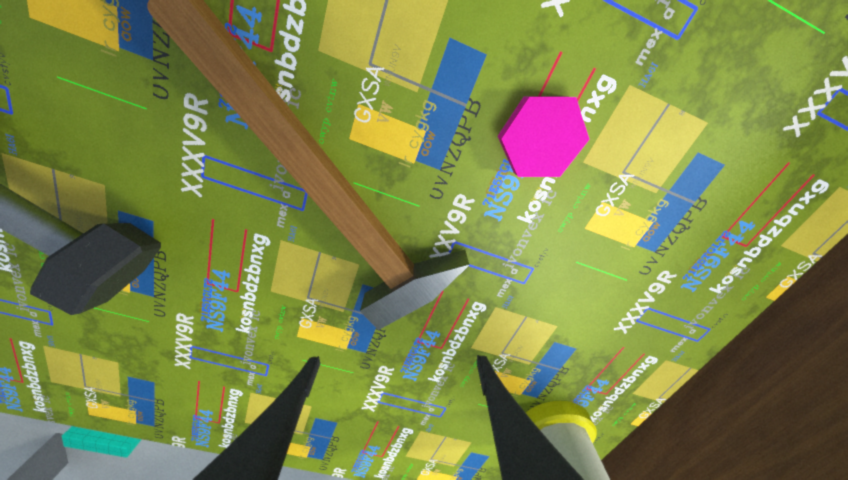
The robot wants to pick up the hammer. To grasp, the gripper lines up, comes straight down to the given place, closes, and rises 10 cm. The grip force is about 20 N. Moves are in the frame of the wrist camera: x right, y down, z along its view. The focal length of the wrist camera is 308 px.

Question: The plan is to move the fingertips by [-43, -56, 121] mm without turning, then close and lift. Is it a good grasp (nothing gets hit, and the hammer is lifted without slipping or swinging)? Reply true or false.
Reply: false
